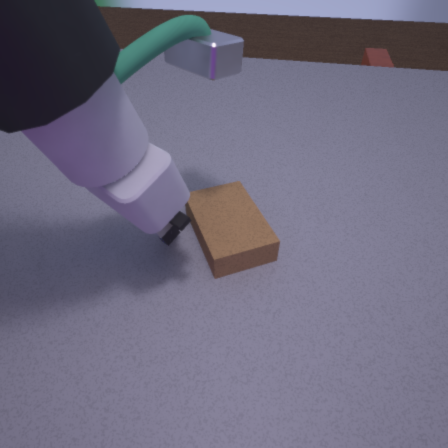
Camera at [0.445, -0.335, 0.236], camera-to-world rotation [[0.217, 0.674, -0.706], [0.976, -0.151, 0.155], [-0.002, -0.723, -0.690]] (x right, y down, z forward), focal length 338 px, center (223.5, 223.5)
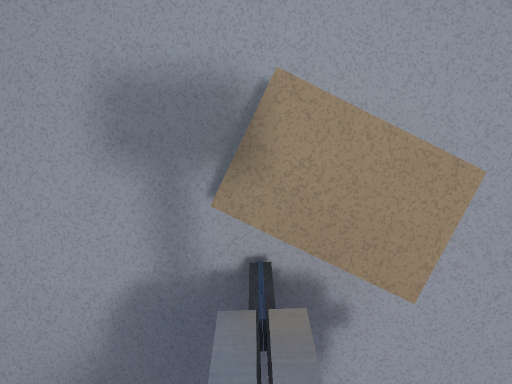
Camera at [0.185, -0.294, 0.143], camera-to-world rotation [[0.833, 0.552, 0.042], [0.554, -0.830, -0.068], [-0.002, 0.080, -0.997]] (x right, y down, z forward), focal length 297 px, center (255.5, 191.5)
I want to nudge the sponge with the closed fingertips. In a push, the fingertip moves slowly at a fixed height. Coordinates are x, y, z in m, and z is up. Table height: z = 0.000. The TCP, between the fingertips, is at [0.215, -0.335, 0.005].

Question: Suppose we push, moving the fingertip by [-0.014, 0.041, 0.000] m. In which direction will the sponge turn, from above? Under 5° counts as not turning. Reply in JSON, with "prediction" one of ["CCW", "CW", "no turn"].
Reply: {"prediction": "CW"}

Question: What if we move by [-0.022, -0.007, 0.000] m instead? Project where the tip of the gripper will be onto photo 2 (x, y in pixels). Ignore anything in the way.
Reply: [214, 261]
